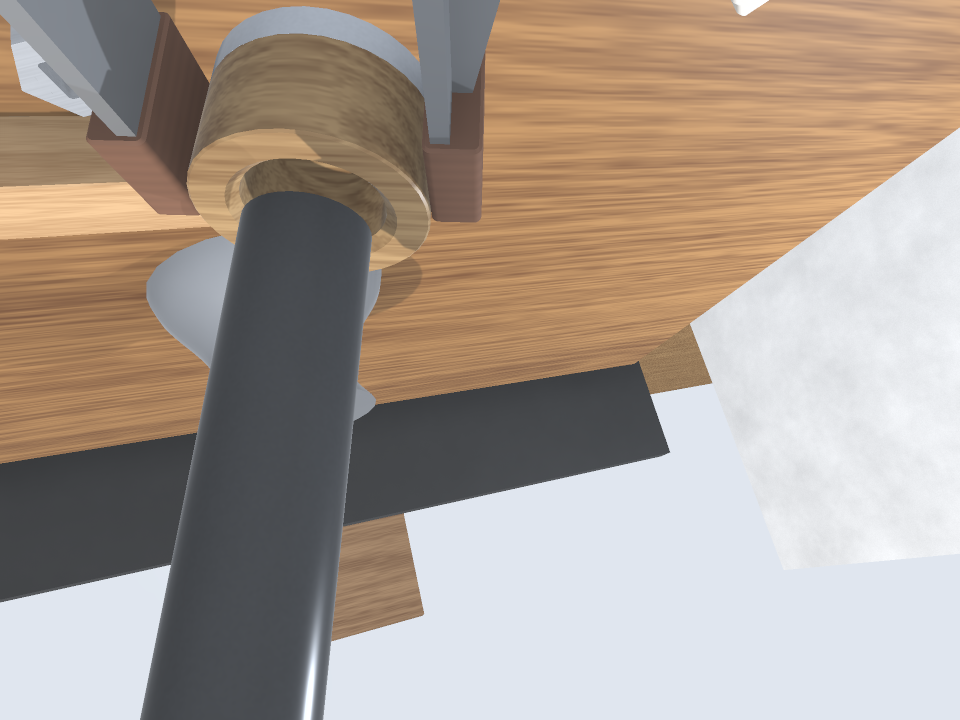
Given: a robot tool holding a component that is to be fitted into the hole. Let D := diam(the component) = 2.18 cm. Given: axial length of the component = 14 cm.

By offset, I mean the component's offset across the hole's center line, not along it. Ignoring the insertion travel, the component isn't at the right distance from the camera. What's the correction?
Move it farther from the camera.
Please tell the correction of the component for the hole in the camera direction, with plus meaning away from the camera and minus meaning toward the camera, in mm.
+1.5 mm
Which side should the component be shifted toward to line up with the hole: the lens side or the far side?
the far side
